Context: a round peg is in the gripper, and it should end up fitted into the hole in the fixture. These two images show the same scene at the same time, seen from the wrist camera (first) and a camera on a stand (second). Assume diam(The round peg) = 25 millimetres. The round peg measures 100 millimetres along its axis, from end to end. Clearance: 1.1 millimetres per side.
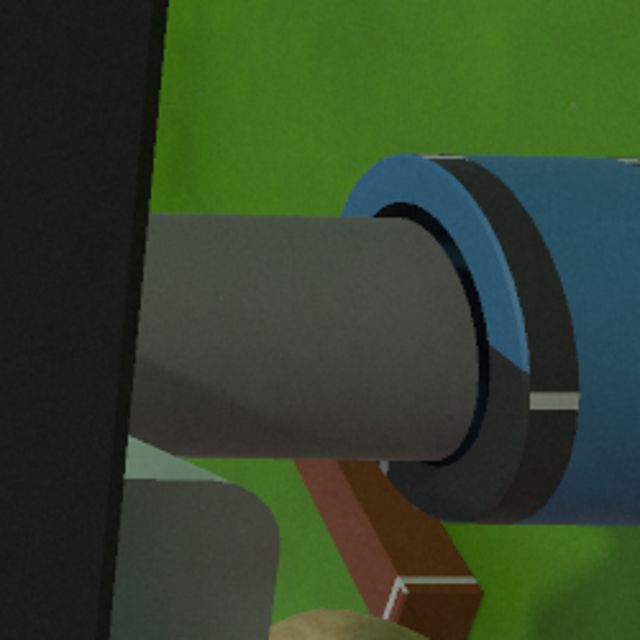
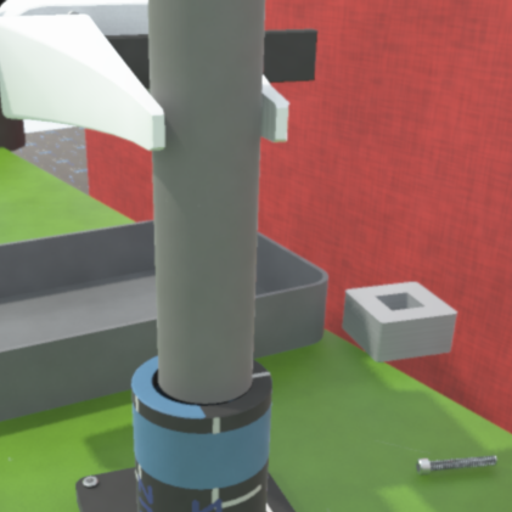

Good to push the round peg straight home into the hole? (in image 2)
Not yet. Shift the round peg 0.9 mm left. Then guide it straight in.
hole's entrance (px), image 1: [412, 330]
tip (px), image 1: [408, 335]
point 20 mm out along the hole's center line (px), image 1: [228, 327]
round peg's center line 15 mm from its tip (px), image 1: [270, 333]
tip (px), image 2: [205, 379]
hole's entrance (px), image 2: [202, 379]
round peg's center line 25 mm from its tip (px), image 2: [205, 292]
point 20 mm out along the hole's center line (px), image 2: [202, 311]
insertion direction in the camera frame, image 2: [0.00, 0.88, 0.48]
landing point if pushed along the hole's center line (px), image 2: [205, 379]
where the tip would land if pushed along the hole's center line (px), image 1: [409, 335]
